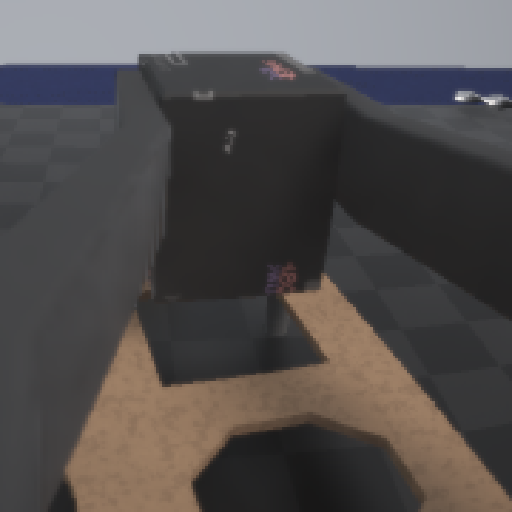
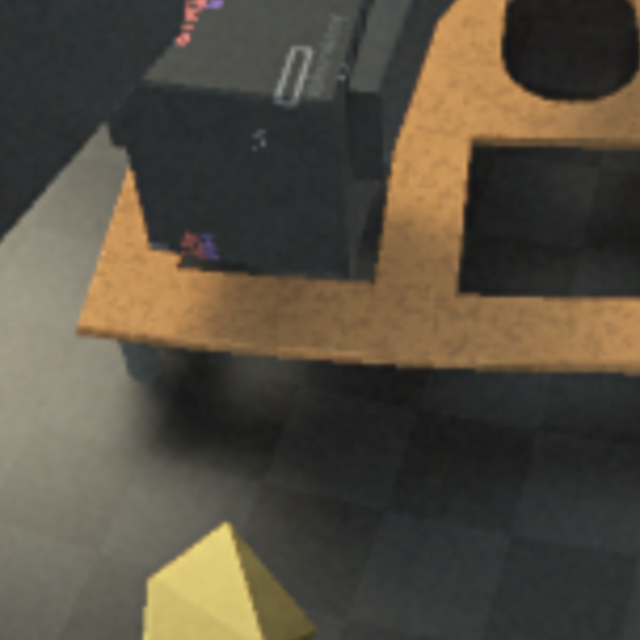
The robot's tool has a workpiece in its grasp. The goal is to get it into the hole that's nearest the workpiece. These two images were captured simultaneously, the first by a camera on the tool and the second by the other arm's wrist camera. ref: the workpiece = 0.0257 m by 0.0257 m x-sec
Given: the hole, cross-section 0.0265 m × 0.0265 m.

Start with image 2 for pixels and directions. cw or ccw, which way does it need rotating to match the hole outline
ccw

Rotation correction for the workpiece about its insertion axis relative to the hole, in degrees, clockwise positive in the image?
-4

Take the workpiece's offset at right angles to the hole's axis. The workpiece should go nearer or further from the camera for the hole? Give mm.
Further, 6 mm.

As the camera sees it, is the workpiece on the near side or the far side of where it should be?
the near side

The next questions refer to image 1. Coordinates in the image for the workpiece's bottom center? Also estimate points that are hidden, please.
(220, 258)

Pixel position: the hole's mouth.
(223, 326)

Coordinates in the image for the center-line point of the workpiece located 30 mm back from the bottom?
(233, 79)

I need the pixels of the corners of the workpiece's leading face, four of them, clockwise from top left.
(137, 228), (269, 222), (315, 291), (156, 302)

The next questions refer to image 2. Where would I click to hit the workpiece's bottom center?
(273, 192)

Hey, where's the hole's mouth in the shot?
(290, 202)

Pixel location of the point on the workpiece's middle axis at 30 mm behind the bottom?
(251, 25)

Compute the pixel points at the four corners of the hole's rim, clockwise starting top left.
(215, 129), (395, 138), (375, 283), (176, 268)

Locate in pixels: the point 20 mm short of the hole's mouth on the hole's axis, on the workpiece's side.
(277, 103)

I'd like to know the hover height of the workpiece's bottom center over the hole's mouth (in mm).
9 mm

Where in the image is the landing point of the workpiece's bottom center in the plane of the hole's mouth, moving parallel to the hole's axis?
(279, 236)

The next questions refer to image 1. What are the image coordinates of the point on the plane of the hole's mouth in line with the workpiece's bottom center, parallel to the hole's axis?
(215, 306)

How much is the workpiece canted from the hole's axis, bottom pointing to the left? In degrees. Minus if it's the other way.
0
